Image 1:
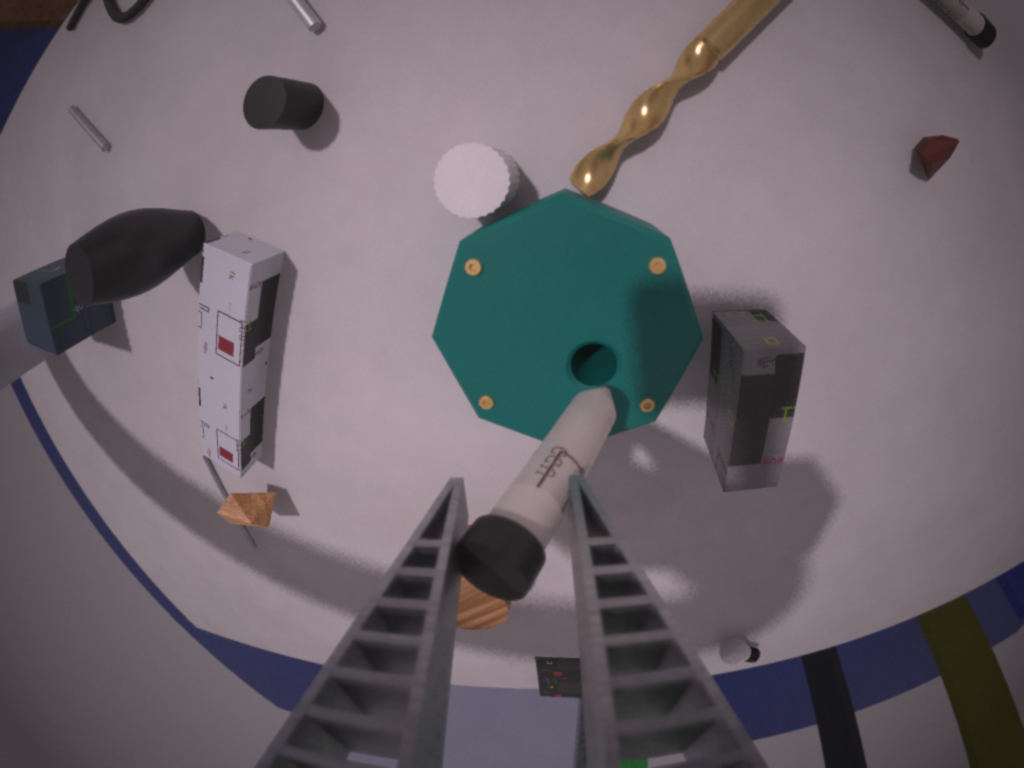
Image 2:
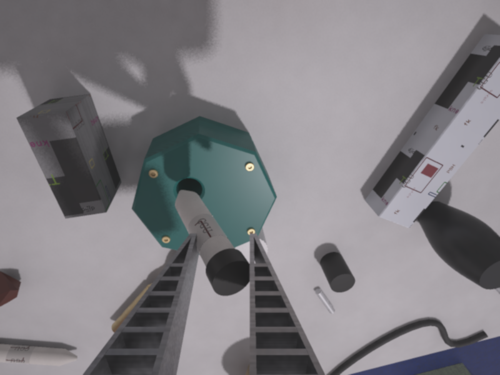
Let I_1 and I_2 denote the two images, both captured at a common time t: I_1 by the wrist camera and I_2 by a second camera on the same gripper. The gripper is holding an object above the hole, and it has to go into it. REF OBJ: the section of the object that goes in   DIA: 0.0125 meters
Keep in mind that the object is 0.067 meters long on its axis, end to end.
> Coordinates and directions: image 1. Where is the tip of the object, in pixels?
(605, 391)
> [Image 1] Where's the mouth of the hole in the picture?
(594, 367)
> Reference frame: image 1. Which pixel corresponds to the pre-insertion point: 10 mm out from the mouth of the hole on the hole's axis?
(595, 383)
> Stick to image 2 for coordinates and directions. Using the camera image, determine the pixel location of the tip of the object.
(181, 192)
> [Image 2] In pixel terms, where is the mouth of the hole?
(189, 190)
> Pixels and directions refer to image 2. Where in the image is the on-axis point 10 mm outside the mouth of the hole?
(188, 200)
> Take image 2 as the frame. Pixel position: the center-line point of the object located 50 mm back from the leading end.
(215, 249)
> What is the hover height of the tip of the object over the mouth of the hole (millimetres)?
8 mm
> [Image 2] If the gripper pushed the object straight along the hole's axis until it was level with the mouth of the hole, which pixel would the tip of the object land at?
(182, 185)
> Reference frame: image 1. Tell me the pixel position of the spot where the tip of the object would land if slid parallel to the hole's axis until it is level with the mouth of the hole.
(603, 378)
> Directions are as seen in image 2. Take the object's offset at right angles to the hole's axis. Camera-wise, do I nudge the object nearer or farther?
farther
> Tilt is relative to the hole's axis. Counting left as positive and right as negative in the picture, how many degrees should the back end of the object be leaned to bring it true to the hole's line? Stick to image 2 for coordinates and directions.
18°
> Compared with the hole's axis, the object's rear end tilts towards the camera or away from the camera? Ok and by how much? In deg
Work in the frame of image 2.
Towards, 5 degrees
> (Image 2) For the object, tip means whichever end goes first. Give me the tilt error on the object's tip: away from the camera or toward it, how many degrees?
Away from the camera, 5°
